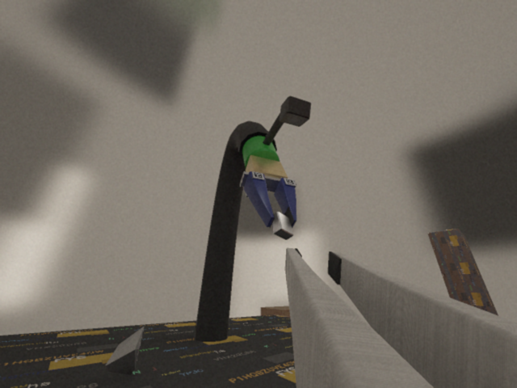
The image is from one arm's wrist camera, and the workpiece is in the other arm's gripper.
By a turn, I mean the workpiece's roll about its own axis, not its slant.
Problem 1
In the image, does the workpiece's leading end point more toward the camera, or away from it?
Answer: toward

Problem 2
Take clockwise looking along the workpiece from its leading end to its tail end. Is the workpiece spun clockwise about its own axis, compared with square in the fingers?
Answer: yes
